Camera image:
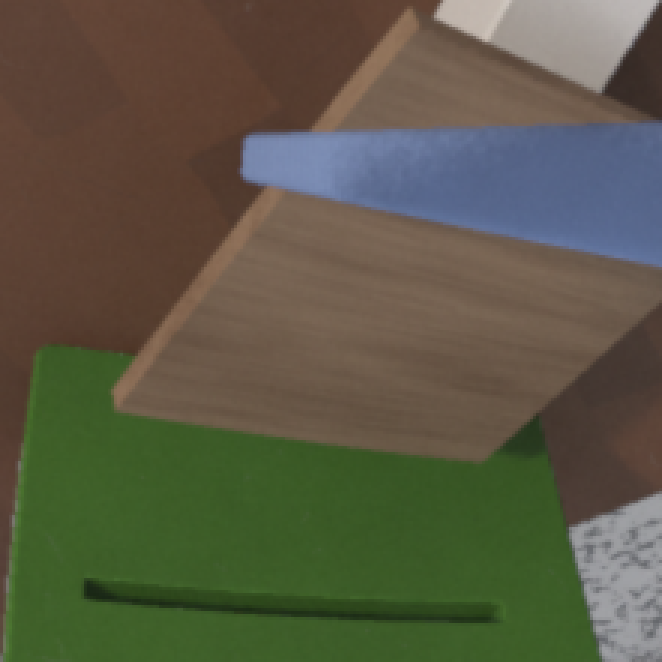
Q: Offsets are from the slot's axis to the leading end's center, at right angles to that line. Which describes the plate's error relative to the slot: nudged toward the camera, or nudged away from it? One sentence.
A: It's nudged away from the camera.

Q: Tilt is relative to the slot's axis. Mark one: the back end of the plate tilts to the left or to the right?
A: right

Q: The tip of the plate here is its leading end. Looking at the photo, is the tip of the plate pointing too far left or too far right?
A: It's pointing too far left.

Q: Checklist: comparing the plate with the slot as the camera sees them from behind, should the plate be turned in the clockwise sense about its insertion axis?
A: Yes

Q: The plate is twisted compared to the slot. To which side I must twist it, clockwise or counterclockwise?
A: Clockwise

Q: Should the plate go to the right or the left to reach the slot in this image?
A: The right

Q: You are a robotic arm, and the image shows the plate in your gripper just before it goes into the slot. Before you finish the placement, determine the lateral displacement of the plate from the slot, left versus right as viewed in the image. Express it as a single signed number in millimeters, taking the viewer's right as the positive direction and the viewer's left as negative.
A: -7 mm

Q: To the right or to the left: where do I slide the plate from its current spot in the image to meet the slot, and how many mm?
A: To the right, 7 mm

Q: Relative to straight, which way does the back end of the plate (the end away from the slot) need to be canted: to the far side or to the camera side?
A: Camera side

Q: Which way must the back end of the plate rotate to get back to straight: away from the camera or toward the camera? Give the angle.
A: Toward the camera, 7°

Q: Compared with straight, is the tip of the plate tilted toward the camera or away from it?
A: The tip is tilted 7° toward the camera.
